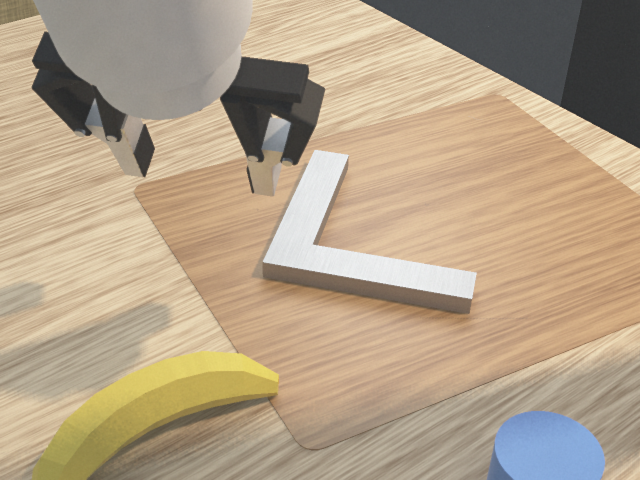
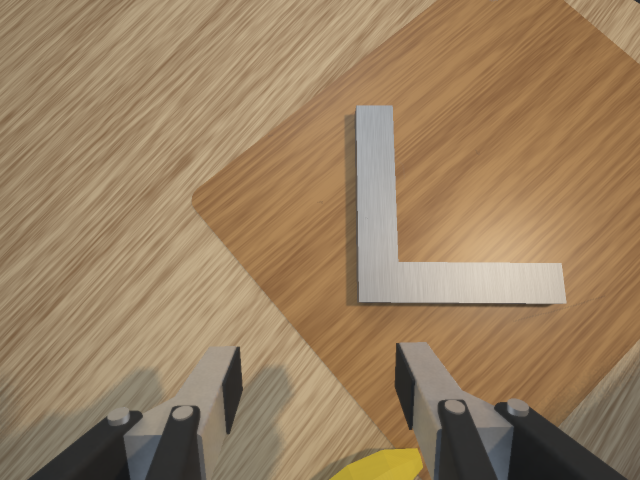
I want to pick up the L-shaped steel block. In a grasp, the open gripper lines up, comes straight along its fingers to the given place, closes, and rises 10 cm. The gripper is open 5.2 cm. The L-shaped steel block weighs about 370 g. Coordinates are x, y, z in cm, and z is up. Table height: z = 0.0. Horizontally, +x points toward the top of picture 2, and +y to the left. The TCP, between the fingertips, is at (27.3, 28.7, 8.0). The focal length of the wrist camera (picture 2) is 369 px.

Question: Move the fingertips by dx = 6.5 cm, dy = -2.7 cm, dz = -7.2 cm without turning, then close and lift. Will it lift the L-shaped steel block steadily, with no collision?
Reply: Yes.
